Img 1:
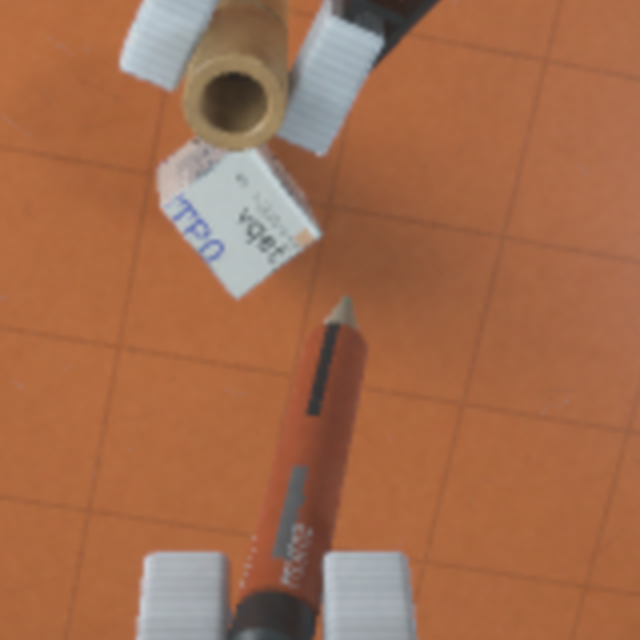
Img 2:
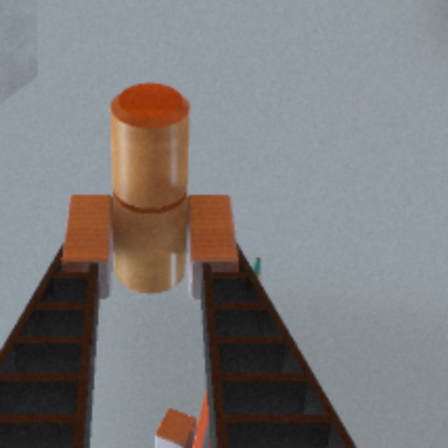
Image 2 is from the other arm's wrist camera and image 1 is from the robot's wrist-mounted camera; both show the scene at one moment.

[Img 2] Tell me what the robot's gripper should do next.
Tilt the gripped pen's back end 8° to the right, pivoting on its leading end. Move the gripped pen 25 mm to the left and 19 mm toward the viewer. Then guide it straight in.
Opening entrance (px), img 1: (234, 104)
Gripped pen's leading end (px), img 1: (347, 297)
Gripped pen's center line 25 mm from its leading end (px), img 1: (329, 380)
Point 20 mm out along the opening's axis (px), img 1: (229, 164)
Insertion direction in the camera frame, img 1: [0.02, -0.52, 0.85]
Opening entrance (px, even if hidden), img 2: (150, 269)
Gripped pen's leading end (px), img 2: (258, 258)
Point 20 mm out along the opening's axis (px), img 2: (150, 334)
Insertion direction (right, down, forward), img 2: [0.00, -0.86, -0.51]
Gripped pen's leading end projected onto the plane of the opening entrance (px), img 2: (261, 220)
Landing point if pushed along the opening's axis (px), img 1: (345, 259)

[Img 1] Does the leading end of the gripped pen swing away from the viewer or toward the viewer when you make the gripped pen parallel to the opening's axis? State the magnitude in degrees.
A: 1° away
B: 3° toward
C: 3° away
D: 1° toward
B

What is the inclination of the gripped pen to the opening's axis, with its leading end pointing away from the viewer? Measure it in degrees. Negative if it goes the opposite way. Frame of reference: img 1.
+3

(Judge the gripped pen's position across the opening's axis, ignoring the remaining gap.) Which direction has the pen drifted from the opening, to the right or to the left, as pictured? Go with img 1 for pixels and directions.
It has drifted to the right.

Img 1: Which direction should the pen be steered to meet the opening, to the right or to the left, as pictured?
It should be steered to the left.
